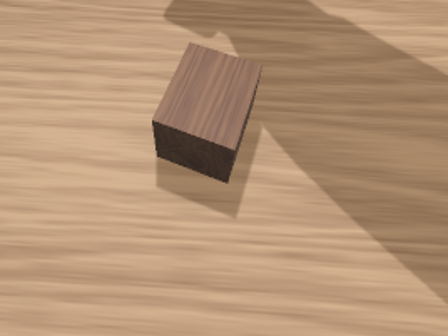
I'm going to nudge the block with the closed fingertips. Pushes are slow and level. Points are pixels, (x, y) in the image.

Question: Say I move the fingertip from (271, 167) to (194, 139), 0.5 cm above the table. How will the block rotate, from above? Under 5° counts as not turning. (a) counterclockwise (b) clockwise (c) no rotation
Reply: b
